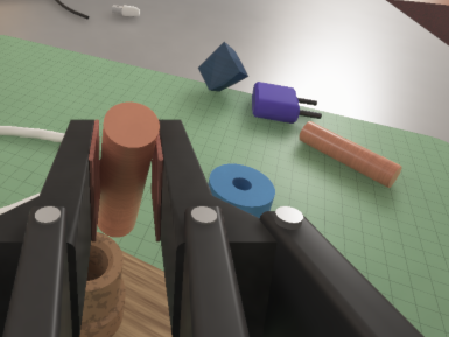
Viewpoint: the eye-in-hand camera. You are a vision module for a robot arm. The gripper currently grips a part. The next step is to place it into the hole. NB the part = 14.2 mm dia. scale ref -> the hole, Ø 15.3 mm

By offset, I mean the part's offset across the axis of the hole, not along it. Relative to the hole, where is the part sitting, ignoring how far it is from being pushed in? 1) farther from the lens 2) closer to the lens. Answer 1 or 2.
1
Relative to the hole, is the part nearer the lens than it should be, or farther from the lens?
Farther
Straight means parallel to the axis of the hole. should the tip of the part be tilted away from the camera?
no
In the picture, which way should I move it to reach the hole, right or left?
left
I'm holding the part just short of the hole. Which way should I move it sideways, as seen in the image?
Left.
